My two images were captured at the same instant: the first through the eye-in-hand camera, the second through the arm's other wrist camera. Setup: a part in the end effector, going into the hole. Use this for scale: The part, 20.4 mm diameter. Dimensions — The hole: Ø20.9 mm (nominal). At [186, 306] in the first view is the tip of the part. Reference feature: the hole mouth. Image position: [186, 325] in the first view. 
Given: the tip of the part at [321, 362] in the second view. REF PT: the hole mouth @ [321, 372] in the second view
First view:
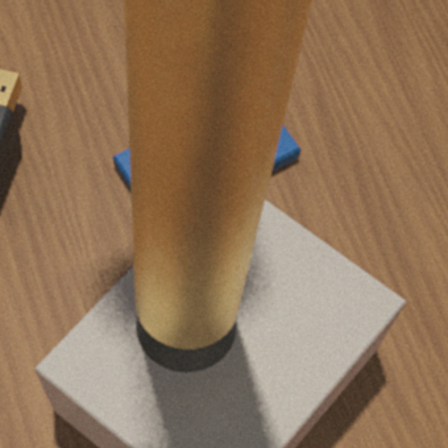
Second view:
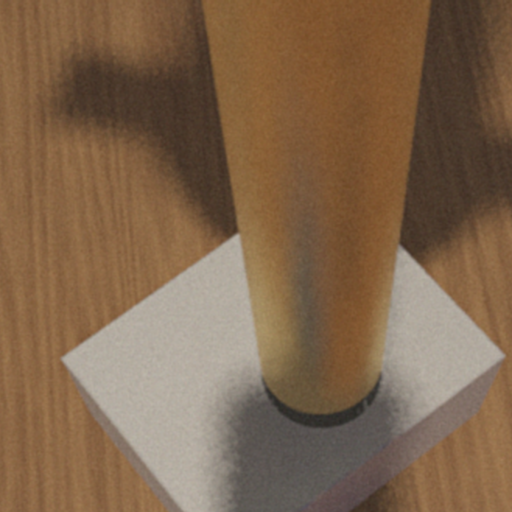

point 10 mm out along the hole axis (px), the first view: [186, 302]
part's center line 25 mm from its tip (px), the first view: [193, 233]
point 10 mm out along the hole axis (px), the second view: [323, 345]
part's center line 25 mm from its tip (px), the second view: [320, 281]
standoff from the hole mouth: 6 mm
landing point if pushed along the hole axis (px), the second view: [320, 378]
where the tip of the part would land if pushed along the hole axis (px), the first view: [186, 320]
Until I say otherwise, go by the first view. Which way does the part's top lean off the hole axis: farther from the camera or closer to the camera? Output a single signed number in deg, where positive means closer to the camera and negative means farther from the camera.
-1
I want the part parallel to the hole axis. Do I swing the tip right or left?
right
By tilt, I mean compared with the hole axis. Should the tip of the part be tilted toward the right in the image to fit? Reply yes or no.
yes
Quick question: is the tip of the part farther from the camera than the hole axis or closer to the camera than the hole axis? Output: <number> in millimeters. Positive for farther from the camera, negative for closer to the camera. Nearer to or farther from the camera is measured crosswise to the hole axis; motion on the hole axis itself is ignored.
1
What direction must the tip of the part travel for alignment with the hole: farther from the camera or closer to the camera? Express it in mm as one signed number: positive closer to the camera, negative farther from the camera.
1
